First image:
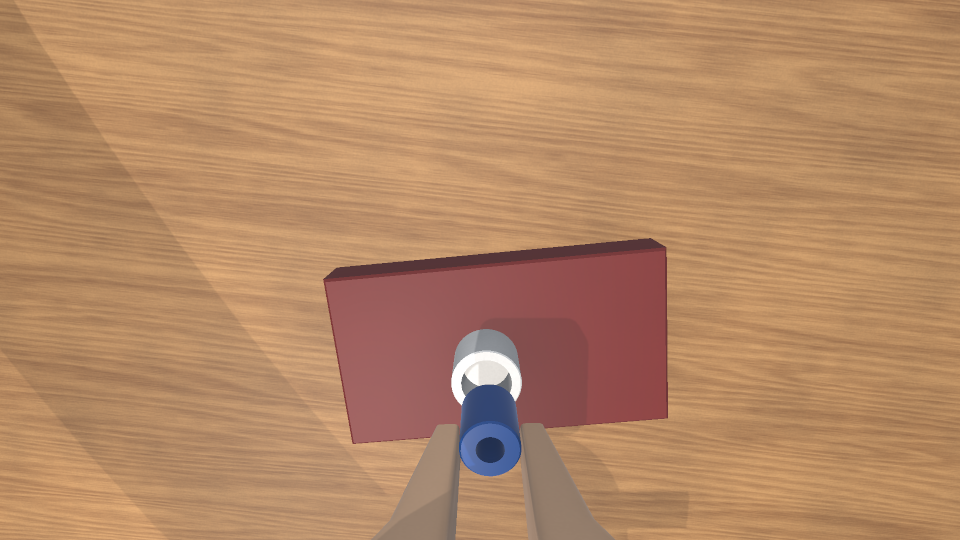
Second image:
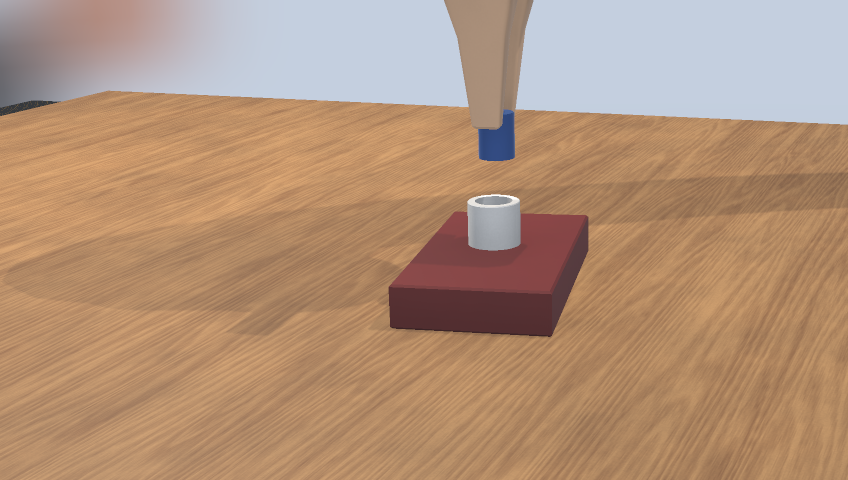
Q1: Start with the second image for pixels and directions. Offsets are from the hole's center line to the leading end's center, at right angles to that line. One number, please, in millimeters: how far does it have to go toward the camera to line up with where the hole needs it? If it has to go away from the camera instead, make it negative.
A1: -1.1 mm

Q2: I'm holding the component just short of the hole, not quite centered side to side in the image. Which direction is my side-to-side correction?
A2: Leftward.

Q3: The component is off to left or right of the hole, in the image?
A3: Right
